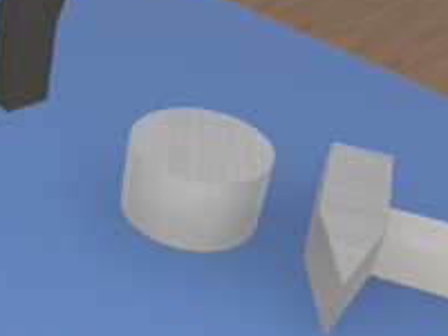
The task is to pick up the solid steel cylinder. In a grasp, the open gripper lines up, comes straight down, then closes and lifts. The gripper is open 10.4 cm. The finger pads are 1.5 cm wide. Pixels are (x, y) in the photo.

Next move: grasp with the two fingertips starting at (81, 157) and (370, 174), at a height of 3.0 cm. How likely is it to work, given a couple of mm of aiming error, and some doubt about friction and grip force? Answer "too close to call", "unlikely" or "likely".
too close to call
